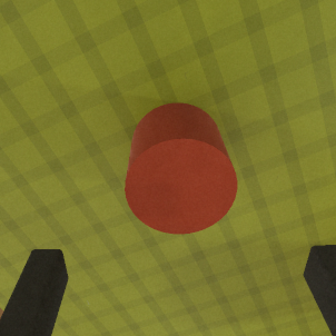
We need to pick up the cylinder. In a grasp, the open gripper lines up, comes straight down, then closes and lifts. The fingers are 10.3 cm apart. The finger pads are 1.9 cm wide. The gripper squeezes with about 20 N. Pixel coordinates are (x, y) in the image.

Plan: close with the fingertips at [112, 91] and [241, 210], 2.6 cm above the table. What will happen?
It's held firmly, and lifts cleanly.
